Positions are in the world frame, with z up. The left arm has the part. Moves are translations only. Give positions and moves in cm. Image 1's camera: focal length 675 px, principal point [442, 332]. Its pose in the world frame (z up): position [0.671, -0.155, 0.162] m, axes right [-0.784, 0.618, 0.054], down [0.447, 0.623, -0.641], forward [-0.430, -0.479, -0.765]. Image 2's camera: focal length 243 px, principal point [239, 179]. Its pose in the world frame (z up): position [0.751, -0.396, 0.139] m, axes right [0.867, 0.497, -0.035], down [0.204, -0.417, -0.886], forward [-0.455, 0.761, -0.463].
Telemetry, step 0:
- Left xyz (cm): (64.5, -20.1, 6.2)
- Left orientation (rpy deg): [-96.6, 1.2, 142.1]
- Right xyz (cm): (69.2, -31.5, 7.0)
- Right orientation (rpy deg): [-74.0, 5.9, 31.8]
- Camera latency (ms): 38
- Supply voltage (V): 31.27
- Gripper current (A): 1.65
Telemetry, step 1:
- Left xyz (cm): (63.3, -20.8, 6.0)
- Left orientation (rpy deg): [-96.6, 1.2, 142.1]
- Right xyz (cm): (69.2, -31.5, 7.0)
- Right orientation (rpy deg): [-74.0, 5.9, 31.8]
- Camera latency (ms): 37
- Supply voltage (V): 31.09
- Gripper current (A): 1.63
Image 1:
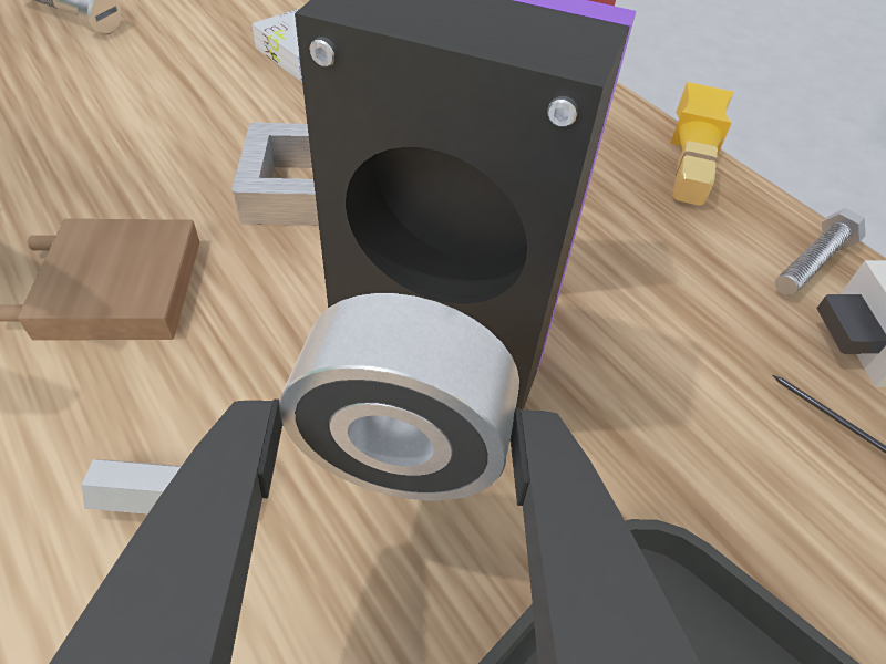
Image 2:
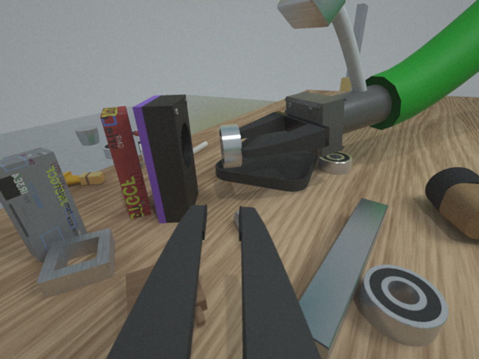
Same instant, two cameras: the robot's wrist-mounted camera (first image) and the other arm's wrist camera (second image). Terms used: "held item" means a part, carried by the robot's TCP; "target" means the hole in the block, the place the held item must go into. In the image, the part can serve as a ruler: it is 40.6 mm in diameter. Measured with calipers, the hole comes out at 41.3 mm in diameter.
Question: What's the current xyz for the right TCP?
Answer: (69.2, -31.5, 7.0)
